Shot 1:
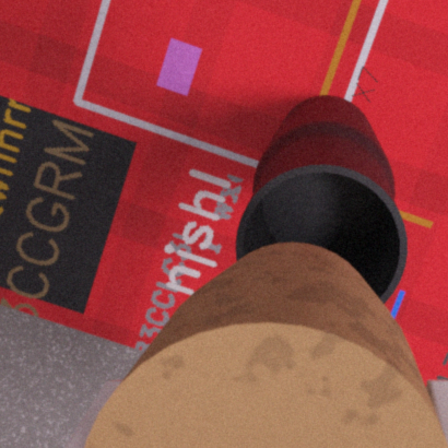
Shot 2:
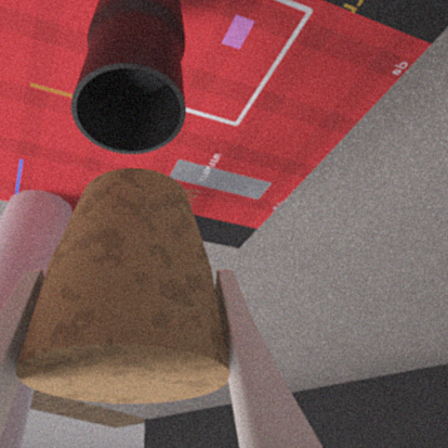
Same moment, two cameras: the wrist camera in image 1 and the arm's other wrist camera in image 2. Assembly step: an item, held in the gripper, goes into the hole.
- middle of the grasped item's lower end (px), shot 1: [292, 323]
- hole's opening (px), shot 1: [321, 249]
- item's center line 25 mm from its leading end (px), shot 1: [276, 437]
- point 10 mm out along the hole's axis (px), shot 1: [320, 268]
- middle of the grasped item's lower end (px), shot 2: [135, 203]
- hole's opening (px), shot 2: [128, 113]
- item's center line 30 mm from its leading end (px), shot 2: [125, 353]
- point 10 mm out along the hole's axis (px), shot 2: [126, 135]
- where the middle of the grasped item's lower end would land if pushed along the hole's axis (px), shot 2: [141, 115]
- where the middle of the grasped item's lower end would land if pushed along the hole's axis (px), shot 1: [302, 245]
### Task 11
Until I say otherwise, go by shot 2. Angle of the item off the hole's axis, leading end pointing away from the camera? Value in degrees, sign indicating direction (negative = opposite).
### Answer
-1.0
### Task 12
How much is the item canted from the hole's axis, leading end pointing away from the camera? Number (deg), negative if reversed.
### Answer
-1.0
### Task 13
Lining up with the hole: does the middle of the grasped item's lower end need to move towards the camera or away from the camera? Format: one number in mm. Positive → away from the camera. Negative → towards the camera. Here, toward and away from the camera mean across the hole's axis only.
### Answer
-0.4
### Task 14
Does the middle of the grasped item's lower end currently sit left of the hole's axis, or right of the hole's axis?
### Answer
right
